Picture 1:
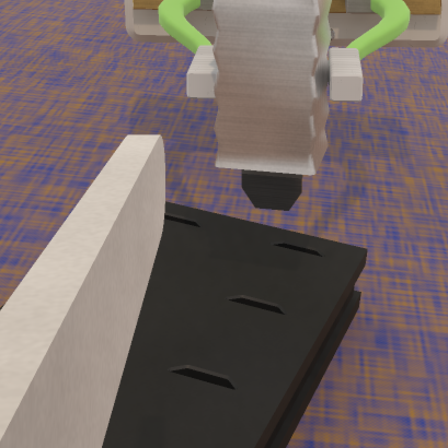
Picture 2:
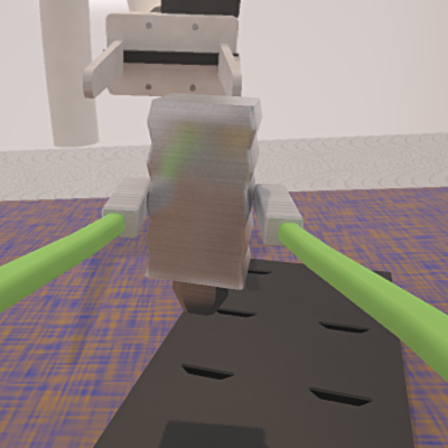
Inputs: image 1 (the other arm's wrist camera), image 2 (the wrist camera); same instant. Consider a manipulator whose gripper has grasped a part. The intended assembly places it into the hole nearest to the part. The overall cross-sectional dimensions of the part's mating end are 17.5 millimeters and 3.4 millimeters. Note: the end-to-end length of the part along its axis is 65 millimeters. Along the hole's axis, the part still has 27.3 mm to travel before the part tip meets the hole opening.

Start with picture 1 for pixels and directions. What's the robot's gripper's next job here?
Swing the part's upper end 5.1° right, pivoting on its leading end. Turn it 7.1° clockwise, as seen from its upper end. Move the part 1.4 mm left and 7.5 mm closer to the camera. Then push it straight in.
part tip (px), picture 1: (272, 208)
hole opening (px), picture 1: (257, 303)
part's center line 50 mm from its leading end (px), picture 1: (273, 38)
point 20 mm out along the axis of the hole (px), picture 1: (264, 241)
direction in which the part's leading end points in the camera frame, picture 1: [-0.01, 0.93, 0.37]
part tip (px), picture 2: (197, 312)
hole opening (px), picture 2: (206, 372)
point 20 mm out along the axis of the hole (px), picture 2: (203, 320)
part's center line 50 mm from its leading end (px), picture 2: (206, 153)
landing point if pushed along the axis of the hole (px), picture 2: (201, 387)
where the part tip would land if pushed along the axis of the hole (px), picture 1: (263, 290)
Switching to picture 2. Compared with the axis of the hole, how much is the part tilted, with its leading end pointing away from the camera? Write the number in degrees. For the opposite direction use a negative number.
0.5
